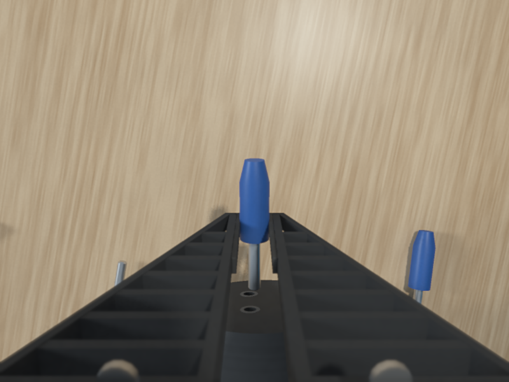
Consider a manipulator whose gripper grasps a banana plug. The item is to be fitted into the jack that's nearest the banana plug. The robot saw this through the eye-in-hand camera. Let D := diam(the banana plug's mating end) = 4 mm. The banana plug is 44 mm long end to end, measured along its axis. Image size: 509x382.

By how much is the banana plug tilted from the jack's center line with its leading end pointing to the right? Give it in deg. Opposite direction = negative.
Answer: -1
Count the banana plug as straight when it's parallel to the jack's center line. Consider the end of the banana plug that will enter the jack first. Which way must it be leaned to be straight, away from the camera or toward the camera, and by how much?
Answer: Toward the camera, 10°
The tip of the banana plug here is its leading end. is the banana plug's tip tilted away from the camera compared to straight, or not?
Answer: yes
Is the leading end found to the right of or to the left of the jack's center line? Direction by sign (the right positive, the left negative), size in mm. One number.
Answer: 2
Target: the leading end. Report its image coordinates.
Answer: [254, 288]
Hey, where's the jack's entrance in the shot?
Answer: [250, 309]
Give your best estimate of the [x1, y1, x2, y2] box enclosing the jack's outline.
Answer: [243, 307, 256, 311]
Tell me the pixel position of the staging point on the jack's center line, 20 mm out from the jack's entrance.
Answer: [248, 250]
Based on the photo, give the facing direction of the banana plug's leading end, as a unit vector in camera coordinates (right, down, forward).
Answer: [0.00, 0.97, 0.26]
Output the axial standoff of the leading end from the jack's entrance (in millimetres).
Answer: 7 mm
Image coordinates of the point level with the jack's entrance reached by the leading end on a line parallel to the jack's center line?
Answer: [254, 308]
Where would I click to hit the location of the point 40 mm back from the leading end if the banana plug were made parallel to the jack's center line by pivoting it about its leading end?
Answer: [252, 169]
